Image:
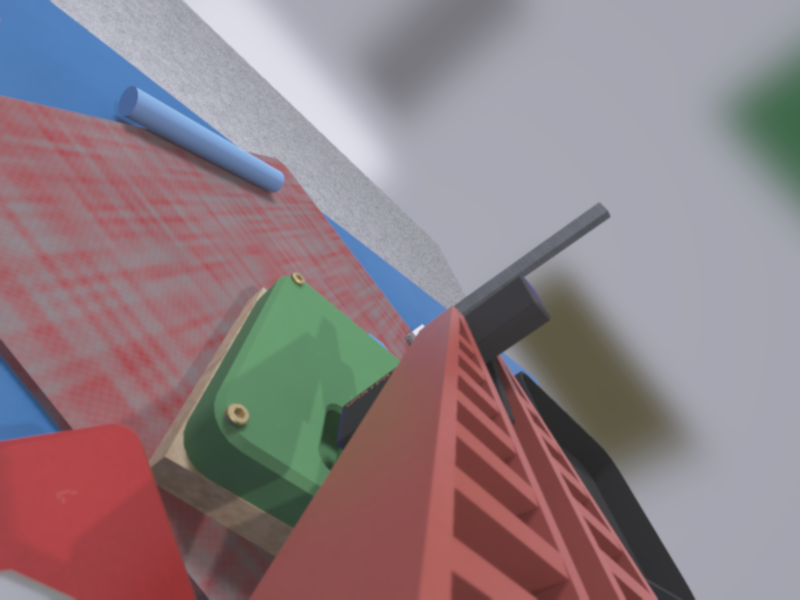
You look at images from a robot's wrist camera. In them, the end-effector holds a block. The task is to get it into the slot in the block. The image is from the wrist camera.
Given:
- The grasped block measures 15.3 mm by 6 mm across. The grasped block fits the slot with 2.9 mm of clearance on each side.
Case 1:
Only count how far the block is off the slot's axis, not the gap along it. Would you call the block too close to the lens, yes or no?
No
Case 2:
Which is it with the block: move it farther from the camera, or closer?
Move it closer to the camera, 0.8 mm.
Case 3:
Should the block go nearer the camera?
Yes
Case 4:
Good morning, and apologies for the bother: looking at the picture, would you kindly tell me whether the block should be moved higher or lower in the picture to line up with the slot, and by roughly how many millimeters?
Lower, by 1.4 mm
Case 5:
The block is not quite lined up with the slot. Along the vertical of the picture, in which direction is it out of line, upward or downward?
Upward
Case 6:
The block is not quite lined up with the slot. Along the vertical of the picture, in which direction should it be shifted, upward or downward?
Downward
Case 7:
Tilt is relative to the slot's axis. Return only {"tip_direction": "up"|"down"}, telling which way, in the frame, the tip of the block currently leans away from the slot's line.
{"tip_direction": "up"}
